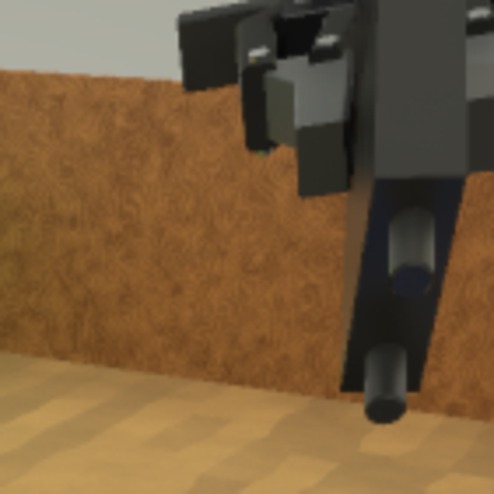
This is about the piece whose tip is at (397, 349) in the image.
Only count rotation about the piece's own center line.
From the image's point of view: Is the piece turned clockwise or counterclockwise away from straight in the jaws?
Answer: Clockwise
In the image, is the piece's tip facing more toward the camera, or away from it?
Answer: Toward
